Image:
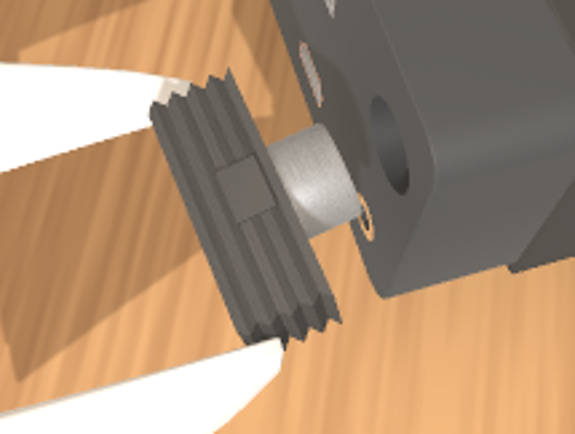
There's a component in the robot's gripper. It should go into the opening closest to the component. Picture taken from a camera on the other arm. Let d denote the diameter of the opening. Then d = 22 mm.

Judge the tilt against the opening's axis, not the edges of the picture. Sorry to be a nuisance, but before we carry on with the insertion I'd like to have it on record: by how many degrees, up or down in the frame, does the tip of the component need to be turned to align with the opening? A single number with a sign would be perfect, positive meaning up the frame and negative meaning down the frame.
-10°
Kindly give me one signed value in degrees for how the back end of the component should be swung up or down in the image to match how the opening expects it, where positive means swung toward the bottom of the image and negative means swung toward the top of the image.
-10°
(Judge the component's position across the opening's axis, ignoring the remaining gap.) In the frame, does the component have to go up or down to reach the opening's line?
It has to go up in the frame.
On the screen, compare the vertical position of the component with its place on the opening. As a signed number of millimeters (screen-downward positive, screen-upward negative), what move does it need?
-2 mm
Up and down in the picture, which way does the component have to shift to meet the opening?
Up
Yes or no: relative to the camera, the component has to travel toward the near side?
Yes
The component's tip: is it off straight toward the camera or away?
Toward, by 8°.
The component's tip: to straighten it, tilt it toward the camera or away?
Away, by 8°.
